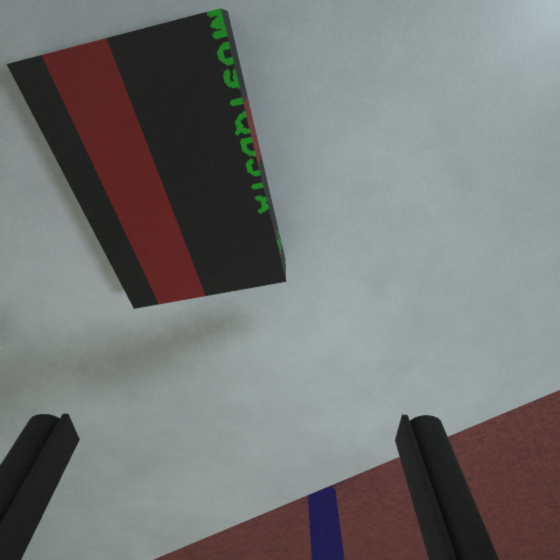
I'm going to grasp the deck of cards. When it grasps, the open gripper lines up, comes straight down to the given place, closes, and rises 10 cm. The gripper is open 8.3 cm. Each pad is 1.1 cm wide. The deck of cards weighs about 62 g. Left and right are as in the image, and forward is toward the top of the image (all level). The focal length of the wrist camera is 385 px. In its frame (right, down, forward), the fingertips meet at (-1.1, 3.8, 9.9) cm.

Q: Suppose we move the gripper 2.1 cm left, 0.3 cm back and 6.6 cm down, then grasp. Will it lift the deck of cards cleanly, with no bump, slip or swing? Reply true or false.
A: false

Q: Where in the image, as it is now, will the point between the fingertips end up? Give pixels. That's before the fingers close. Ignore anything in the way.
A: (199, 291)

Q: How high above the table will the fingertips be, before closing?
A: 0.3 cm
